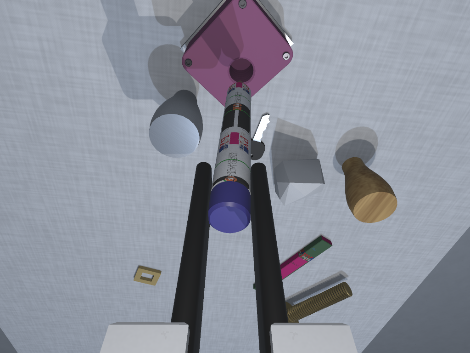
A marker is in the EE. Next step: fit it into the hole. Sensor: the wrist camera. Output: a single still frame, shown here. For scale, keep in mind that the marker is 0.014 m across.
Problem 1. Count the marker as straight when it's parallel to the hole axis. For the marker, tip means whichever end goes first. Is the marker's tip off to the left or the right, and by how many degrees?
The right, 3°
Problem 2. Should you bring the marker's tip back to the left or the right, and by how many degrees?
The left, 3°
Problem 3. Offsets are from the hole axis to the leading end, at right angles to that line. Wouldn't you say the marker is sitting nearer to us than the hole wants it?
No
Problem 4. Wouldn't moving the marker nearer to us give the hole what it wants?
Yes
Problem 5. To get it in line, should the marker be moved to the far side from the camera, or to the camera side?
To the camera side, 1.3 mm.
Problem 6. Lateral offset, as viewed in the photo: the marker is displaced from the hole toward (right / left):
Left
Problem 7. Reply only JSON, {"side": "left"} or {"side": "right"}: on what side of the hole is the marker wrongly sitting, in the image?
{"side": "left"}
